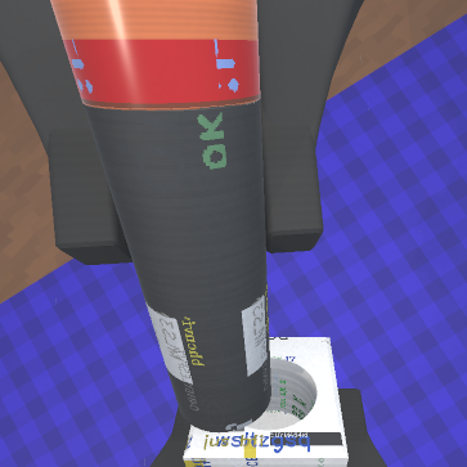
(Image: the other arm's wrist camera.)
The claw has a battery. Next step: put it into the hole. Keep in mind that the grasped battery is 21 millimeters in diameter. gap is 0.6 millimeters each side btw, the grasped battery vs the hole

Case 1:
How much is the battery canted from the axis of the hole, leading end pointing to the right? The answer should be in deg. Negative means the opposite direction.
0

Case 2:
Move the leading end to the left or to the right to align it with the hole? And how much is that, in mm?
Right, 10.1 mm
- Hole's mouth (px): [269, 390]
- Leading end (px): [225, 395]
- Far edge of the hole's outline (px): [263, 358]
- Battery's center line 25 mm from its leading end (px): [210, 303]
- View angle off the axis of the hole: 42°
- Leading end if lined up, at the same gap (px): [269, 390]
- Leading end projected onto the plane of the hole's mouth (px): [225, 395]
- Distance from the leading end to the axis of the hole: 10.1 mm
